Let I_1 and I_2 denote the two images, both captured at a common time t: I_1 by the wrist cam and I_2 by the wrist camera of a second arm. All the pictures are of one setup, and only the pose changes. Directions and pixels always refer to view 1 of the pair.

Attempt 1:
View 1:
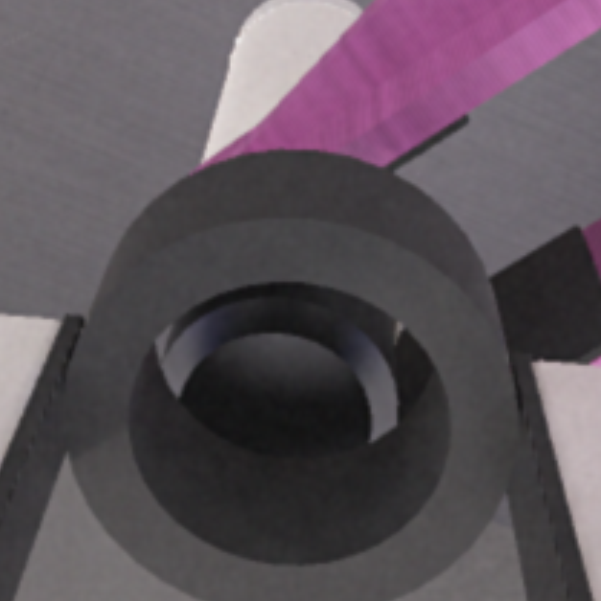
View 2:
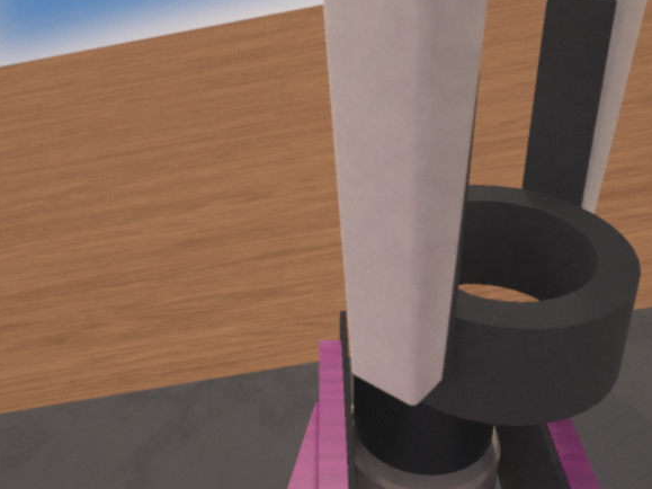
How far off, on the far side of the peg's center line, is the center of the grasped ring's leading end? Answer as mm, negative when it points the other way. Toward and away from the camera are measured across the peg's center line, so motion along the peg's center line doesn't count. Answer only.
-8.7
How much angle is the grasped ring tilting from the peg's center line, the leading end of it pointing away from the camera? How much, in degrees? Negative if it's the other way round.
0

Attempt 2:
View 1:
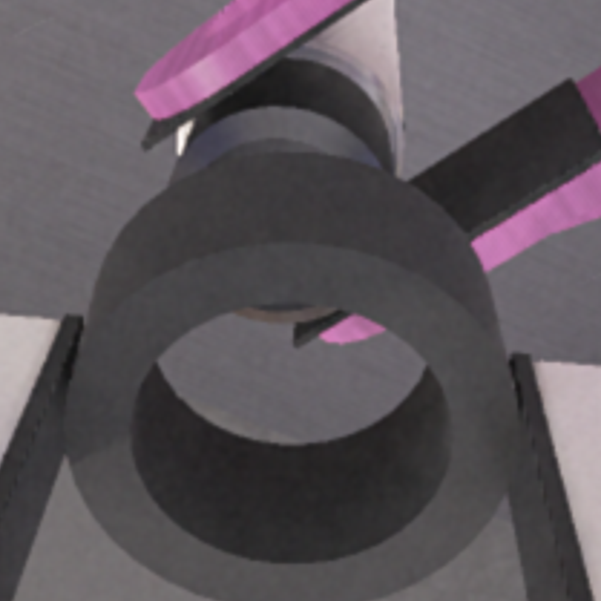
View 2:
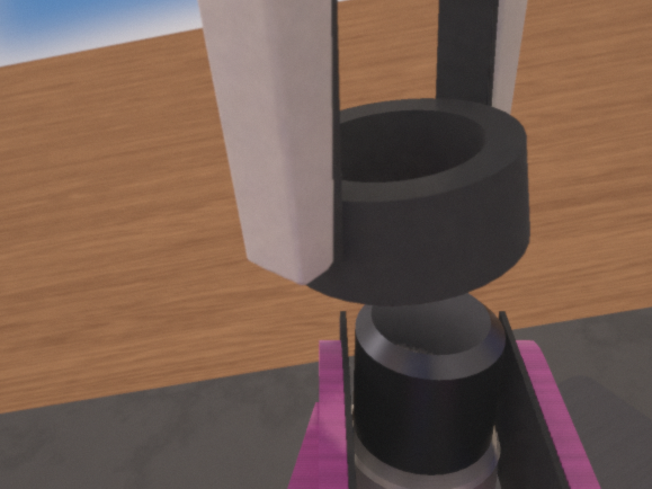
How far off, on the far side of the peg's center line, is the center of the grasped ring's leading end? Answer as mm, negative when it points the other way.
3.1
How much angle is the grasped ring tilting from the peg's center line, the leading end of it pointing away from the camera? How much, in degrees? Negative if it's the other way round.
-8

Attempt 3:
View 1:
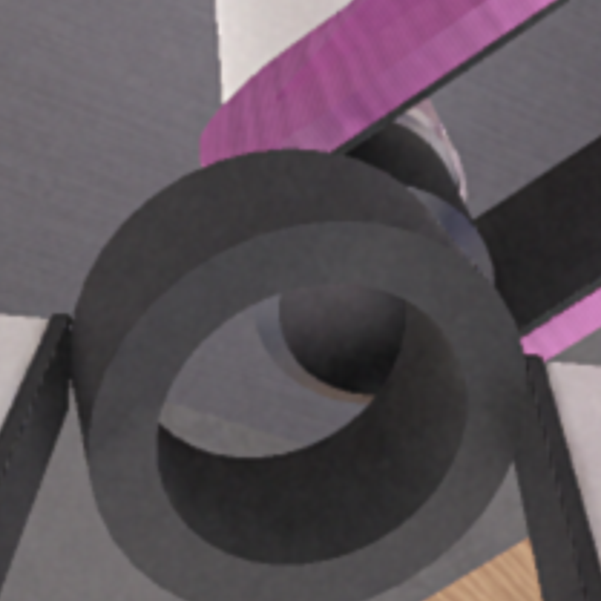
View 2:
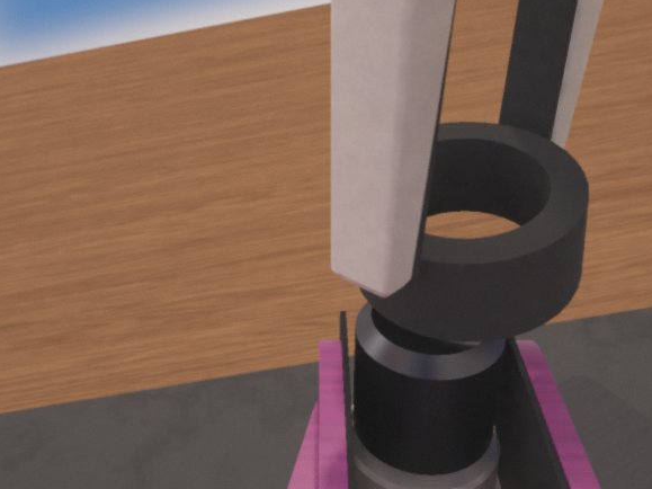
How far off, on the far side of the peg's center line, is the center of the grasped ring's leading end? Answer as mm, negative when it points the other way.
-1.8
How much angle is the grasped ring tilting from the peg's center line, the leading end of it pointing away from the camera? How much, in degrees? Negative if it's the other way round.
-3

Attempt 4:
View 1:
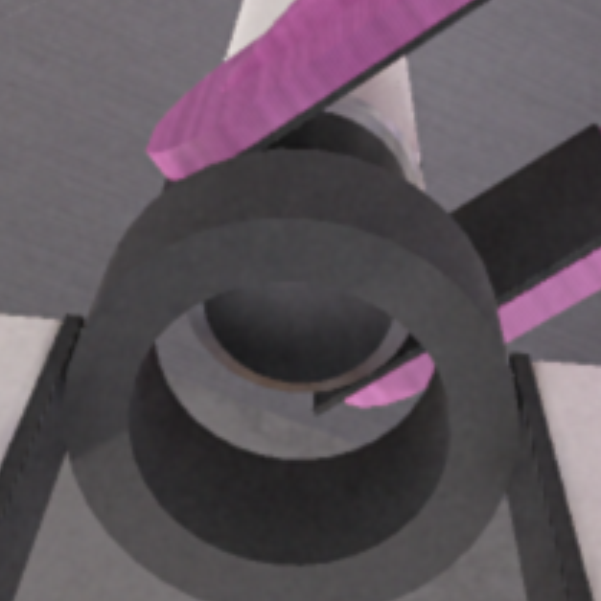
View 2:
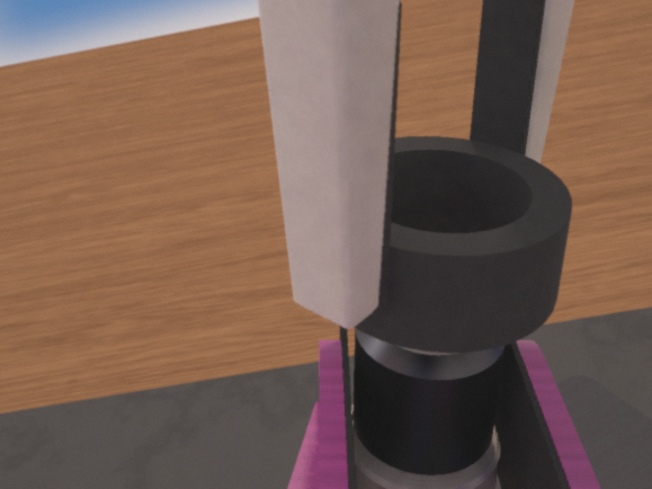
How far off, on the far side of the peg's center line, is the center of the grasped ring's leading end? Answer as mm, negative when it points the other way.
0.0
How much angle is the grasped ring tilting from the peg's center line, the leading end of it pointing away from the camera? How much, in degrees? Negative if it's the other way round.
0

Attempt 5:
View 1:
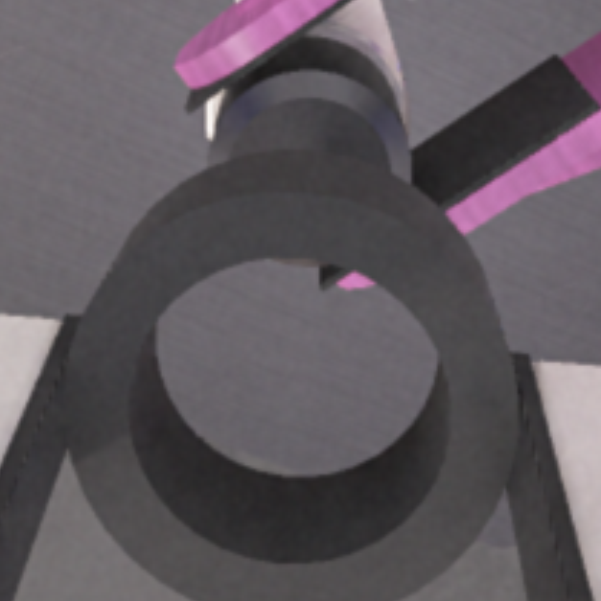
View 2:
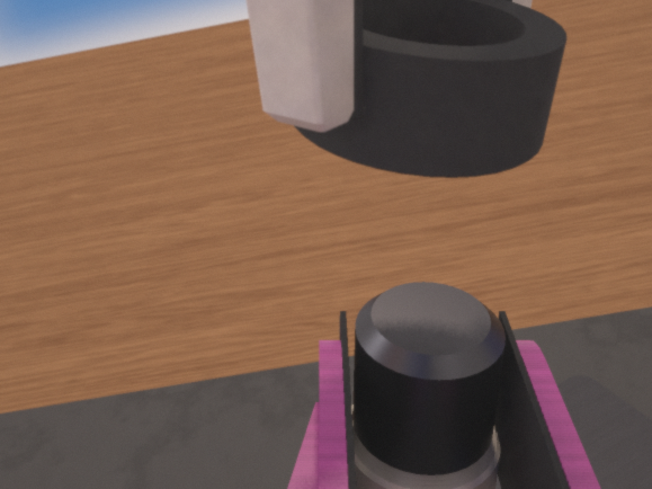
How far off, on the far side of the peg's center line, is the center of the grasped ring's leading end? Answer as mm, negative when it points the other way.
4.6
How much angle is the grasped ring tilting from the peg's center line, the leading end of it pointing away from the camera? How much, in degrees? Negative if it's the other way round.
4

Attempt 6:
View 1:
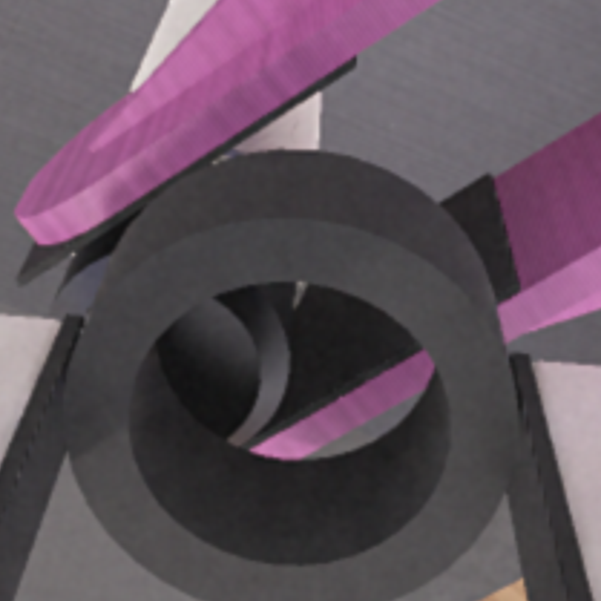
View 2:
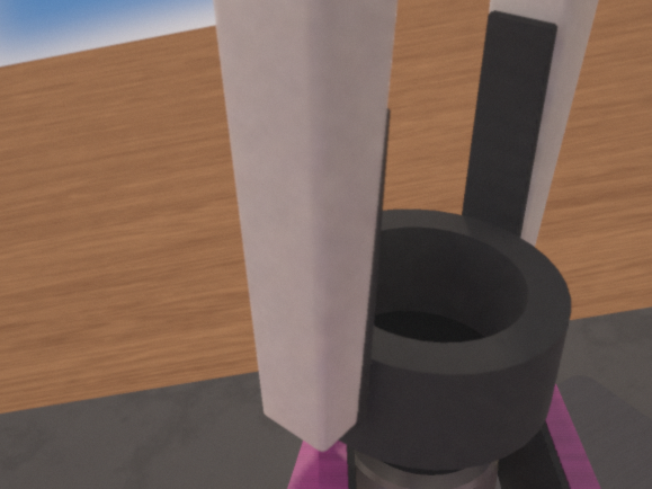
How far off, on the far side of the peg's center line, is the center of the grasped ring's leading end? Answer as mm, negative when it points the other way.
-5.4
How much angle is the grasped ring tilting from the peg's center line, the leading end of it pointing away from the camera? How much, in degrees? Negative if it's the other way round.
2
